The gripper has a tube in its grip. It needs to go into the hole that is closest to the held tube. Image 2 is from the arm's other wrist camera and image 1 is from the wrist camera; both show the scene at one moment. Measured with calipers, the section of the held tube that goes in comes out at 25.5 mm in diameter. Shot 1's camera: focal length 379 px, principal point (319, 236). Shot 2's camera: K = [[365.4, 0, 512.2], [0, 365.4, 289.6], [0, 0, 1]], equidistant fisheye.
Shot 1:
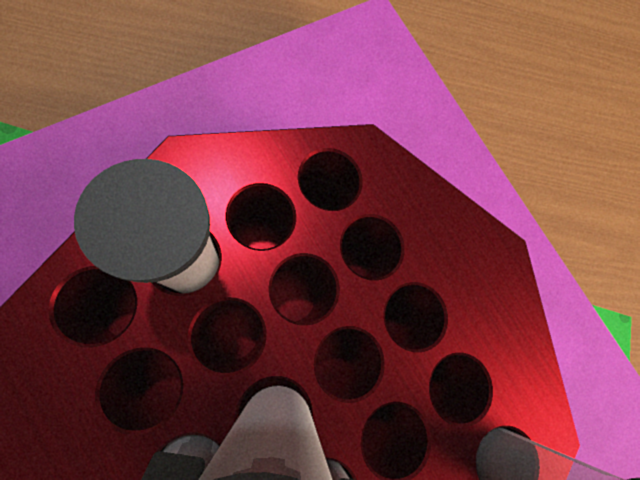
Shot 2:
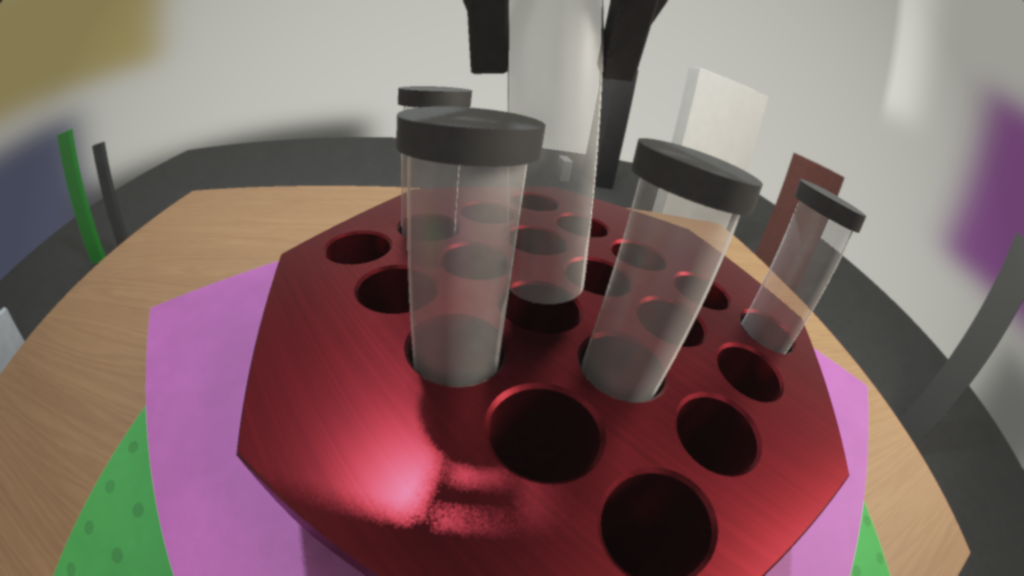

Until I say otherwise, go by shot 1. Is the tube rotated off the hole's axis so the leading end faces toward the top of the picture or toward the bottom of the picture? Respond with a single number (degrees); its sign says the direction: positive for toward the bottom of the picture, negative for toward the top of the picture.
3
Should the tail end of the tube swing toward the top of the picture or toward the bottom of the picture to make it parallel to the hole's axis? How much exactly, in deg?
Down, 3°
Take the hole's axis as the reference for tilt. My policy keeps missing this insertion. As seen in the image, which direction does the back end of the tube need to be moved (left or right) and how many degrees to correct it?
Right, 6 degrees
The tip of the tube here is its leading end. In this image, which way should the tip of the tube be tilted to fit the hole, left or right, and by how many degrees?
Left, 6 degrees
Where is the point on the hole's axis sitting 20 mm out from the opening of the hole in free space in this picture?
(279, 431)
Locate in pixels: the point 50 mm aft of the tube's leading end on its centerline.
(271, 464)
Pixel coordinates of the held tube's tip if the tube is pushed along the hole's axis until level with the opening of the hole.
(274, 417)
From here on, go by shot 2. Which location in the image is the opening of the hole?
(540, 304)
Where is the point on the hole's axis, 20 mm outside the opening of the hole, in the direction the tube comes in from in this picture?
(551, 254)
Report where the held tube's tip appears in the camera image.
(545, 284)
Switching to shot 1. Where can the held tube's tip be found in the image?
(276, 422)
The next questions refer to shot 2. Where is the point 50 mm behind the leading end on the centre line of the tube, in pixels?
(552, 132)
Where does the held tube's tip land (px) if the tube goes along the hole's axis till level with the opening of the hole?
(541, 304)
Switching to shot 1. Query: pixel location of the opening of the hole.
(274, 417)
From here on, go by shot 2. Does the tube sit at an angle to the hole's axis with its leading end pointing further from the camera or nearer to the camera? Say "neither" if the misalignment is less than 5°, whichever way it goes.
neither
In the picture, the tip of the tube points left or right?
right
